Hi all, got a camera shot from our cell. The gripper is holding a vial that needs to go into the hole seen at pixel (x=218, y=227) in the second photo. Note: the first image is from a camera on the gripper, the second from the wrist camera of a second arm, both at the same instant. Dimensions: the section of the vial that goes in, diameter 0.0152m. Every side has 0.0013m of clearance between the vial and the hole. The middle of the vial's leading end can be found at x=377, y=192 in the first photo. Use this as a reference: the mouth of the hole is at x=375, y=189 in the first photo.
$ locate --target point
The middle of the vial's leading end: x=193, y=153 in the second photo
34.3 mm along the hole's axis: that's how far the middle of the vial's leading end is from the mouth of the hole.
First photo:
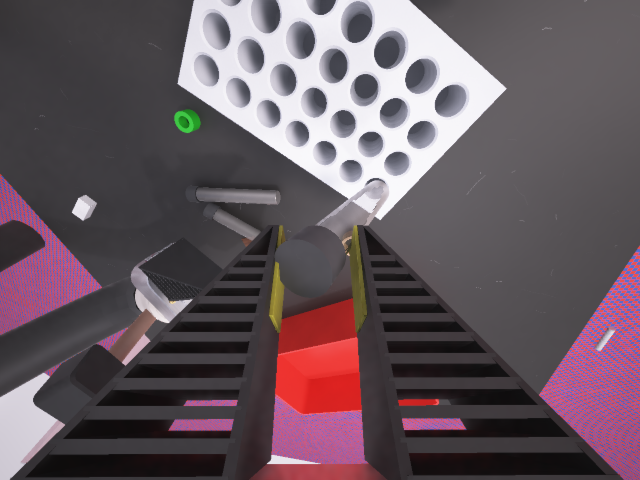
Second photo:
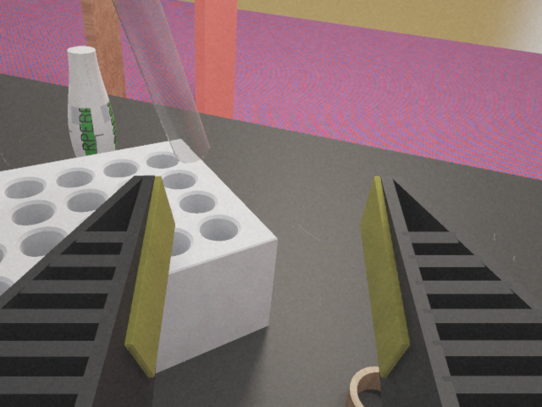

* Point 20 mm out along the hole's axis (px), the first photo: x=375, y=201
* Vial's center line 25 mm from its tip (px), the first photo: x=367, y=202
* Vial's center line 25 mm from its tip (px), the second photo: x=174, y=102
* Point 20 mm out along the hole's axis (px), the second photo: x=219, y=190
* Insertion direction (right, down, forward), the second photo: [-0.08, 0.83, 0.55]
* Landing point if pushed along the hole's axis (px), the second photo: x=194, y=218
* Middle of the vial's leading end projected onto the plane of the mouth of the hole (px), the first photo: x=376, y=173

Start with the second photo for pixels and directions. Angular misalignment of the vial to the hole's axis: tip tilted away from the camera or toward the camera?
Away

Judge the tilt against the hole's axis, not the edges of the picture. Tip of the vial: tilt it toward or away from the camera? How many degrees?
Toward, 5.6°

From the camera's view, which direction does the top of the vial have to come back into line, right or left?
Right

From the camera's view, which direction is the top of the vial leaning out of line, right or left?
Left

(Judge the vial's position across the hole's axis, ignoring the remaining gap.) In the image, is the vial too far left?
Yes

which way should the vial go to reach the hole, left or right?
right

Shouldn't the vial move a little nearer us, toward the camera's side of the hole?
Yes
